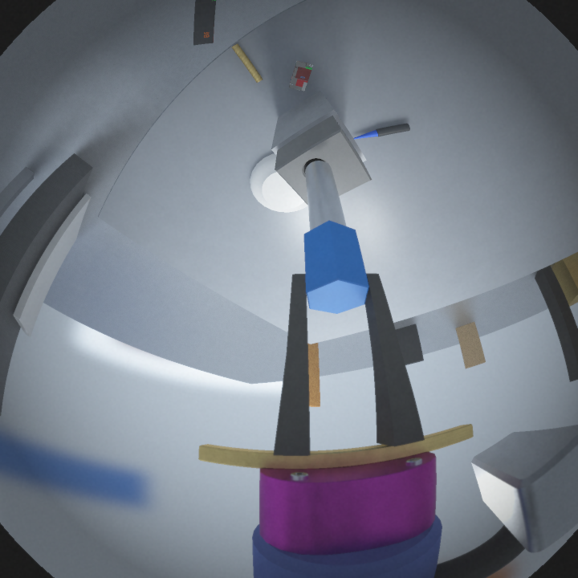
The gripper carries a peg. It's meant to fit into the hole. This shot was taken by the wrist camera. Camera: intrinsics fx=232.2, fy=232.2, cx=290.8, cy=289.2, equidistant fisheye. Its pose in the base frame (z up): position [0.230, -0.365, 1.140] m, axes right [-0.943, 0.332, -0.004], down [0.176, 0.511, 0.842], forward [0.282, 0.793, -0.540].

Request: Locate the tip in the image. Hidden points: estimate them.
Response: [318, 171]
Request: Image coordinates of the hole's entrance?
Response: [316, 169]
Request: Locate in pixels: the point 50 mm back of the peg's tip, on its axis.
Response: [325, 210]
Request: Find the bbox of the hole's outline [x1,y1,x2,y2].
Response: [303, 159, 328, 180]
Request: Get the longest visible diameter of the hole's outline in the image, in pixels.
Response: 25 px
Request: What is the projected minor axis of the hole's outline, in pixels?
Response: 21 px
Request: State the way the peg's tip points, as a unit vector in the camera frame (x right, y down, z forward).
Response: [0.00, -0.84, 0.54]
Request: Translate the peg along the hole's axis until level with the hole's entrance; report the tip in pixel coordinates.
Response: [316, 162]
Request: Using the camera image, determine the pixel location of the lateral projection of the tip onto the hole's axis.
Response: [317, 179]
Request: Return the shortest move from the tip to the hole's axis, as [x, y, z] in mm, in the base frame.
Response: [2.5, 7.1, 0.0]
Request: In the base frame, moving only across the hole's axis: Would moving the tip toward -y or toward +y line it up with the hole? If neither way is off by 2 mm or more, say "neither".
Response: +y
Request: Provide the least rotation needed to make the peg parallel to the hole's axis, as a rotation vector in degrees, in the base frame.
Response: [0, 0, 0]
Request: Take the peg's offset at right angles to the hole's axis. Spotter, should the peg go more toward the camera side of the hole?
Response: No
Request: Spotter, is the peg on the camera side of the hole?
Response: Yes
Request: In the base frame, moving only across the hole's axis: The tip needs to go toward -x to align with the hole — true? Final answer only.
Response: no
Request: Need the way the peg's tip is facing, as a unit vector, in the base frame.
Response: [0.00, 0.00, -1.00]
